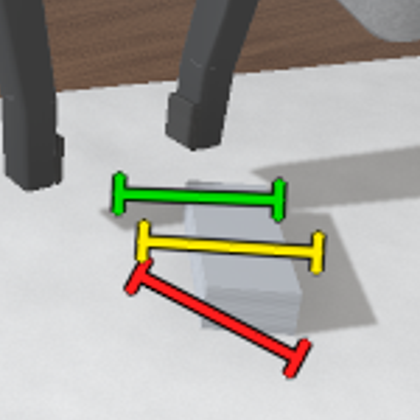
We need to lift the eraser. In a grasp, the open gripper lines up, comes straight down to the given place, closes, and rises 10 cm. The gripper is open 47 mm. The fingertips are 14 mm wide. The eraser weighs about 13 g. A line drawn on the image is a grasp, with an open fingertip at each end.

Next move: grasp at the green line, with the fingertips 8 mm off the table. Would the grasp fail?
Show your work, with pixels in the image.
Open fingertips: (118, 193) and (278, 200)
Way in: clear.
The fingers overlap it by 4 mm from their tips.
Width at the pads: 23 mm
Once gripped, the pads press on it head-on.
Weight: about 13 g
Center of mass: (235, 251), 25 mm horizontally from the middle of where it's gripped
The pads can hold that.
Answer: No.
